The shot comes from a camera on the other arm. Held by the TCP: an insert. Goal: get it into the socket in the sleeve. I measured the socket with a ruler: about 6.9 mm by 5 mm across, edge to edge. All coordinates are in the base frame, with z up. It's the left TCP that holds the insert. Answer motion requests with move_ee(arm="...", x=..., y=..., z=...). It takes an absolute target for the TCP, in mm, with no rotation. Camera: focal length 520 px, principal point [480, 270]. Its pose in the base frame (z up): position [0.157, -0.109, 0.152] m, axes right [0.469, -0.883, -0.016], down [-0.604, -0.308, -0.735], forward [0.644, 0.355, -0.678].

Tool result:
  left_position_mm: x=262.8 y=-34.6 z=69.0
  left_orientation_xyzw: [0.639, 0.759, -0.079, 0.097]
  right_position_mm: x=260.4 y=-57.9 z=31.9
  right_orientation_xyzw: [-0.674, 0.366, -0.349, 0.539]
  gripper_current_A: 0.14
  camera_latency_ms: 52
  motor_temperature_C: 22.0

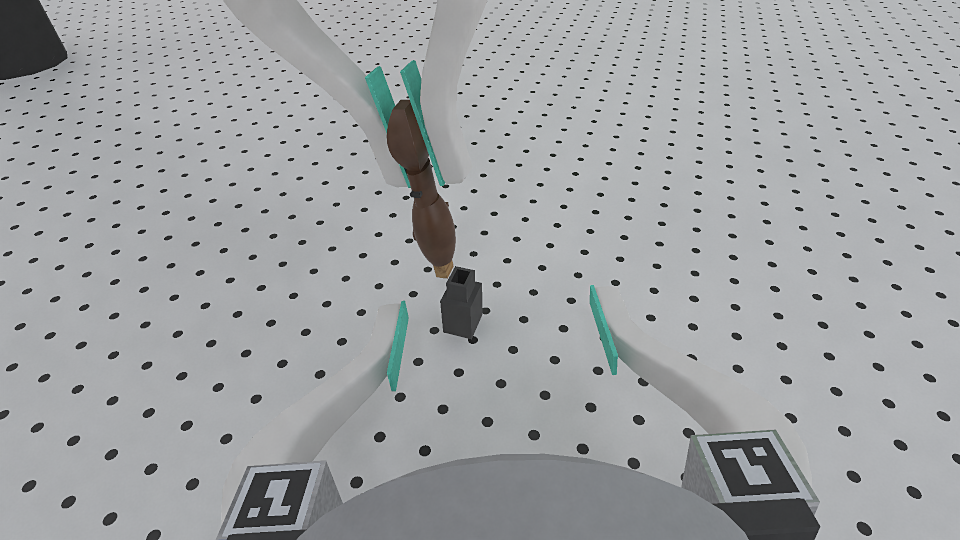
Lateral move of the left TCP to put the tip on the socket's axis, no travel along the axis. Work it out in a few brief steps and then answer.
Now at x=262.8 y=-34.6 z=69.0
Move by x=7.5 y=-1.3 z=0.0
x: 262.8 + 7.5 = 270.3
y: -34.6 - 1.3 = -35.9
z: 69.0 + 0.0 = 69.0
Answer: move_ee(arm="left", x=270.3, y=-35.9, z=69.0)
